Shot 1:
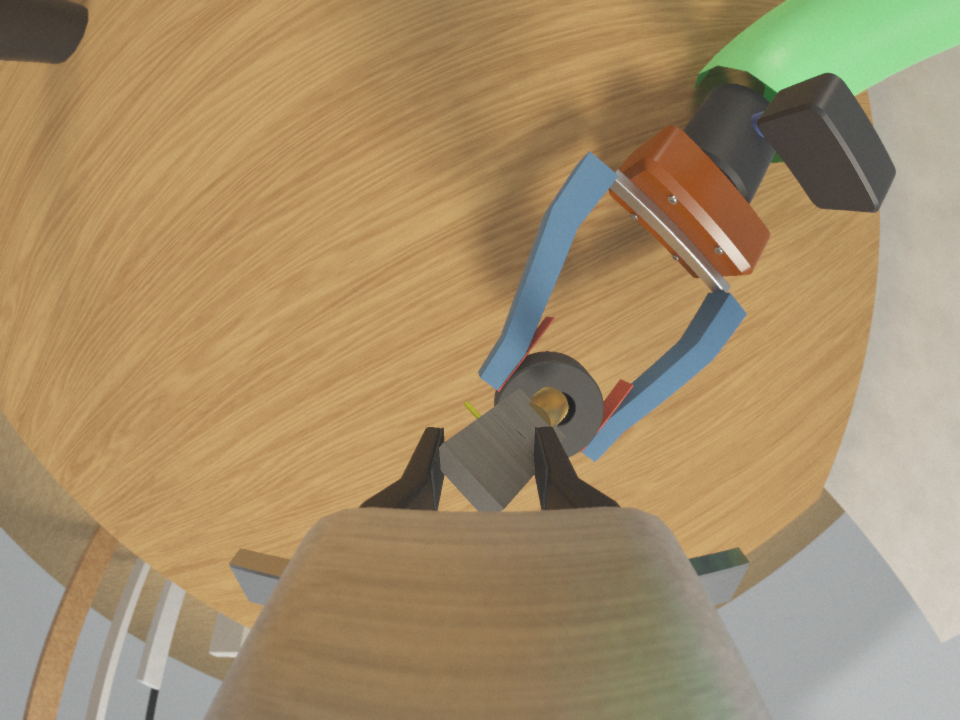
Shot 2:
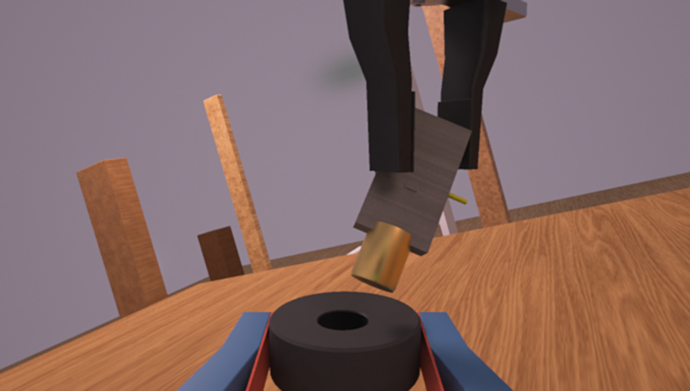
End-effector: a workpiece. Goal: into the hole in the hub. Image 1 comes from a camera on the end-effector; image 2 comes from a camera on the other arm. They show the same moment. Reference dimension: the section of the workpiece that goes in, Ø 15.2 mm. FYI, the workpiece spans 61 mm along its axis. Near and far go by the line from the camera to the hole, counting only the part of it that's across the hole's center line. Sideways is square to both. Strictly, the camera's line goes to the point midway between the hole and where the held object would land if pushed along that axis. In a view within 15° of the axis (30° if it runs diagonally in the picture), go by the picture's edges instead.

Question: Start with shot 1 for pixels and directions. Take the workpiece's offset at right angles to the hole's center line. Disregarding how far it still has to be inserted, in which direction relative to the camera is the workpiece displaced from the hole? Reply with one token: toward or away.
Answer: toward
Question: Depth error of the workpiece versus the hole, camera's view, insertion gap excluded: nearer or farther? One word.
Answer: nearer
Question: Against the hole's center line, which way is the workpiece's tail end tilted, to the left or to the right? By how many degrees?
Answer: left, 29.9°
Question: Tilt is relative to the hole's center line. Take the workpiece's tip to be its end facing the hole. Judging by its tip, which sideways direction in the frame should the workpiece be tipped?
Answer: Left
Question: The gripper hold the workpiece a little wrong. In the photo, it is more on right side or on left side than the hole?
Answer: Left side
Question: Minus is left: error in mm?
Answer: -1.3 mm
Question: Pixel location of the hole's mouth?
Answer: (557, 409)
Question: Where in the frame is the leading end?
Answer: (551, 403)
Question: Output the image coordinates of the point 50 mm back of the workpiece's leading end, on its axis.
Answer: (486, 464)
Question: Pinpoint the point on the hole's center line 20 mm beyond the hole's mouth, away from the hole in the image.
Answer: (565, 429)
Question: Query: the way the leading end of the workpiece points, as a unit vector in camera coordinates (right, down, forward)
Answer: [0.54, -0.28, 0.79]
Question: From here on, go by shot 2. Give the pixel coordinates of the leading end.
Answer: (371, 283)
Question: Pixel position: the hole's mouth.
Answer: (343, 319)
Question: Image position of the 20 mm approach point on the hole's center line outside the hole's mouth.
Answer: (343, 259)
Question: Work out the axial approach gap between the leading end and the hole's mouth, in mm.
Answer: 13.1 mm
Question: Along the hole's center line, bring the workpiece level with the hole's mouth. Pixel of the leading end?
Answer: (371, 323)
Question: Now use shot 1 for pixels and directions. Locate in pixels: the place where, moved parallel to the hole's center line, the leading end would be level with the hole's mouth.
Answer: (547, 392)
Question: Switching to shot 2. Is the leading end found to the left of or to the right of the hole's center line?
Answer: right
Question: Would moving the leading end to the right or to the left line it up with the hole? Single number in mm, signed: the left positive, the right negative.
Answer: 9.3
